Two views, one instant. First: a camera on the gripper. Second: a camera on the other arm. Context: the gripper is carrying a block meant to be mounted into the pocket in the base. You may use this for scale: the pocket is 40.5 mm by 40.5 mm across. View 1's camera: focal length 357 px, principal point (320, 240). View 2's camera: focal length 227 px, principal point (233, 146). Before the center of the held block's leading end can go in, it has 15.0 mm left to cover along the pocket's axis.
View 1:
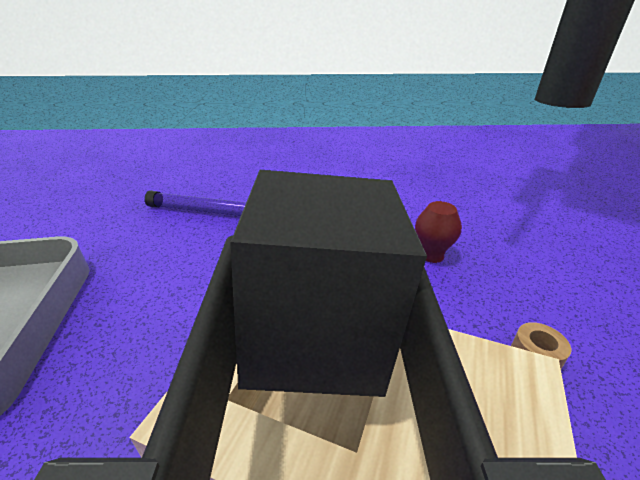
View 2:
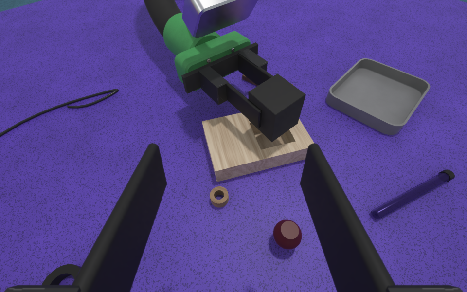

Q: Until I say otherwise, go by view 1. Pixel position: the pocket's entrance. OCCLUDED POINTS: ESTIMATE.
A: (314, 367)
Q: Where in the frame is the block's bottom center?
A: (313, 338)
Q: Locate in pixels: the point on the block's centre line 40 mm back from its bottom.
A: (326, 220)
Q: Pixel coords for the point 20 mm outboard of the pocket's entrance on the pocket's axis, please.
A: (314, 324)
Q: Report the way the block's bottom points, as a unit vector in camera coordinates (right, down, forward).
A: [-0.09, 0.85, 0.52]
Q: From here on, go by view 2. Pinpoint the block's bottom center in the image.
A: (272, 122)
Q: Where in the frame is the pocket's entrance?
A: (271, 131)
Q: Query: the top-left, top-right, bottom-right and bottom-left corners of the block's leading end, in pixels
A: (249, 120), (273, 104), (297, 123), (271, 142)
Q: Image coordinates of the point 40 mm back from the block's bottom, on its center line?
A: (276, 96)
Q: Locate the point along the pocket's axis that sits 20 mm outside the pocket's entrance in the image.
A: (273, 119)
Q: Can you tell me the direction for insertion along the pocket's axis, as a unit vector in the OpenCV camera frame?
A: [0.03, 0.60, 0.80]
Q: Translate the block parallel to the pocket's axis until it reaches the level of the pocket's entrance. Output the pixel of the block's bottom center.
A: (271, 131)
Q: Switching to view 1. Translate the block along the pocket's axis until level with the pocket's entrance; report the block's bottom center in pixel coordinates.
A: (313, 369)
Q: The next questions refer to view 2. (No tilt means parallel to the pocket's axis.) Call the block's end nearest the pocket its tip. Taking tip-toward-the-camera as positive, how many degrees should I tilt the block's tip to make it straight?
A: 5.6 degrees
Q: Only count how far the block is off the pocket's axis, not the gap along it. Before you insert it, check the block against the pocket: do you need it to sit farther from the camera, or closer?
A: Closer
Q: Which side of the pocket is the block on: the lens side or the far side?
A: the far side
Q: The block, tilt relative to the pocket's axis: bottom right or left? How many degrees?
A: Right, 1.2°
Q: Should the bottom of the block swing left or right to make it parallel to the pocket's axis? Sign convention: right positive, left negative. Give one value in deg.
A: -1.2
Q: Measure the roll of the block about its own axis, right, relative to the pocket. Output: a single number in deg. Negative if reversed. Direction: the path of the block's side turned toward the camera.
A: 21.7
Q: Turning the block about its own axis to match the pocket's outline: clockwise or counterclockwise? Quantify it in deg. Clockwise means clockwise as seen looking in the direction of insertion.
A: Clockwise, 21.7°
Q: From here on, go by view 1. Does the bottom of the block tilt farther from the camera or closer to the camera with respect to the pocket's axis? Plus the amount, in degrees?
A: Closer, 2.6°
